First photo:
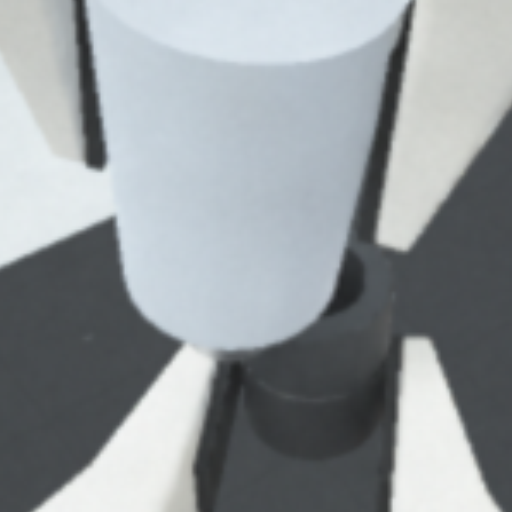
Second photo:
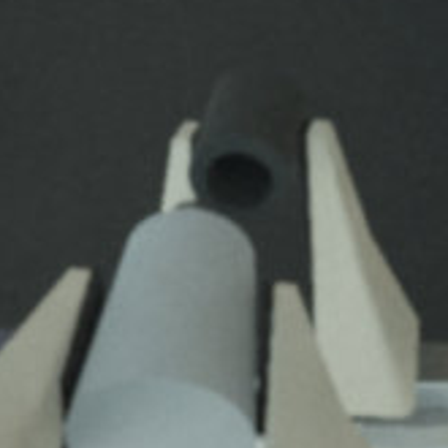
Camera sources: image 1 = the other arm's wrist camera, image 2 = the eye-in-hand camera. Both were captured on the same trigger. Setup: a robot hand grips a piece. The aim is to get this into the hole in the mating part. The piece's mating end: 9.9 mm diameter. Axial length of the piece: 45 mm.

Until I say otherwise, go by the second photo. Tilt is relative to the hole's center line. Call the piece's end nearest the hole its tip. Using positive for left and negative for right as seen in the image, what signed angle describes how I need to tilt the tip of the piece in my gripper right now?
-5°

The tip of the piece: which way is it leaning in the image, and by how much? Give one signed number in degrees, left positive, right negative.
5°

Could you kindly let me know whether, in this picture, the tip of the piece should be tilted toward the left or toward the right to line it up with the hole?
The tip should be tilted toward the right.

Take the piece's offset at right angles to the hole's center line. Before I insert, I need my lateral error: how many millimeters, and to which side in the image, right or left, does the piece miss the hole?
5 mm, left

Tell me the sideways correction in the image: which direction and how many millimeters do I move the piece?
Right, 5 mm

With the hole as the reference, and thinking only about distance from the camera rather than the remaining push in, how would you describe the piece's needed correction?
Closer to the camera

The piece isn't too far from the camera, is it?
Yes, it is.

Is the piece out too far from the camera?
Yes
